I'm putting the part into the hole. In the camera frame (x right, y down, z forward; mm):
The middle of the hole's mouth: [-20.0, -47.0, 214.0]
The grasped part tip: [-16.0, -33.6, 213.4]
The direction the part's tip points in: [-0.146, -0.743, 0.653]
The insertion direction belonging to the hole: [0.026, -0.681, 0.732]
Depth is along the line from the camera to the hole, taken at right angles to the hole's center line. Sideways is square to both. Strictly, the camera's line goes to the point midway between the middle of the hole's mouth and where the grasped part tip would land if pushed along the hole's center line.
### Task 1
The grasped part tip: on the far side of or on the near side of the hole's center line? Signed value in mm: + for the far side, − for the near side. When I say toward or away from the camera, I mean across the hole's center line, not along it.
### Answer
8.4
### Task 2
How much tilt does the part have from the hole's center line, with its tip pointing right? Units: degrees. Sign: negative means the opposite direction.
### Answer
-11
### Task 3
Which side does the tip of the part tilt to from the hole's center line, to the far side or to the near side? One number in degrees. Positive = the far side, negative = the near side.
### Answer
-4
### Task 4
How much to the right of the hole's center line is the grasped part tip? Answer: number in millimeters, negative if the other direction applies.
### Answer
6.0
